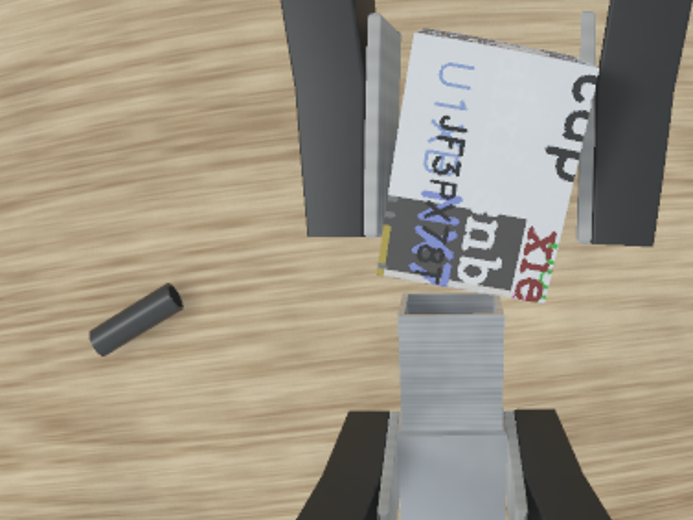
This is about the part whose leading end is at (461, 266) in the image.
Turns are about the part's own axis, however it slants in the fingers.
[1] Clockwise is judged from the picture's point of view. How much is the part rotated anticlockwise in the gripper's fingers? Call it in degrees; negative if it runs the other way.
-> 8
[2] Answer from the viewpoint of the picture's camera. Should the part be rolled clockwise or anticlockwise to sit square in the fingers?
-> clockwise
